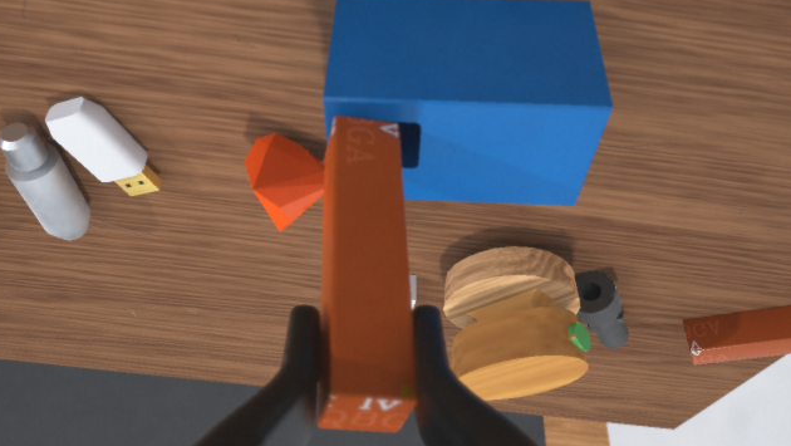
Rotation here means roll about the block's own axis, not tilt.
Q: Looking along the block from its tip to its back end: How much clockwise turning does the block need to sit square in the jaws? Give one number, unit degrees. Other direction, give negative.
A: 12
